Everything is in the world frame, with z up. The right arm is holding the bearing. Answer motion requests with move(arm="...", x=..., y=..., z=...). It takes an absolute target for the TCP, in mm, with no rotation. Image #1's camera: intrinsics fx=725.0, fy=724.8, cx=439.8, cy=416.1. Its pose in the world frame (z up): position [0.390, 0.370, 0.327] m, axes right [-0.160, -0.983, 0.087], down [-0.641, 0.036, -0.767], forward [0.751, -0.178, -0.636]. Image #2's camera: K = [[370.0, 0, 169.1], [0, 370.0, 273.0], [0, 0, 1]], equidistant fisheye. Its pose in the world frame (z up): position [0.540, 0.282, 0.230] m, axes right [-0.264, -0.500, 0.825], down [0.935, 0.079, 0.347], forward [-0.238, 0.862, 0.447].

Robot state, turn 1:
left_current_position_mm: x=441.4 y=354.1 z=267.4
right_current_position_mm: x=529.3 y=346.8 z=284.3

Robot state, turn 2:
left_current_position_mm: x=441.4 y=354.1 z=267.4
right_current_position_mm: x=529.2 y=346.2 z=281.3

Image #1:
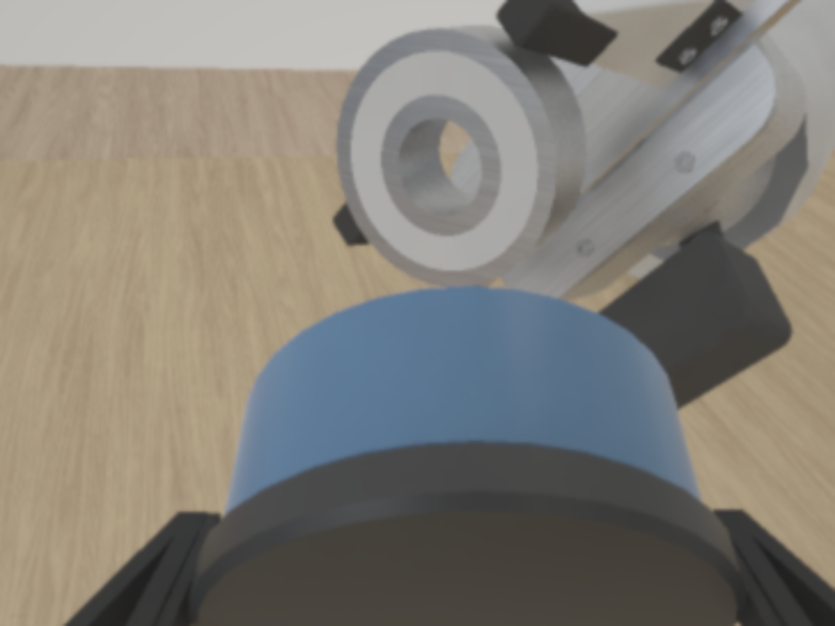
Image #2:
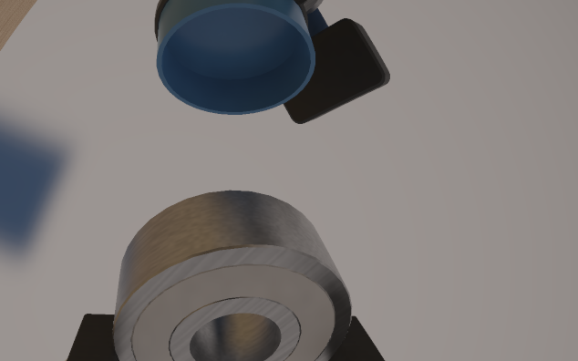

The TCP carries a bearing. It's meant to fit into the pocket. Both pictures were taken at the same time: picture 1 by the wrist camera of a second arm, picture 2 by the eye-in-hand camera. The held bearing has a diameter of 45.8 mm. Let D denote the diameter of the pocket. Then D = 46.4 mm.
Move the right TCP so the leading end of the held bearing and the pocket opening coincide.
move(arm="right", x=460.5, y=354.2, z=274.6)
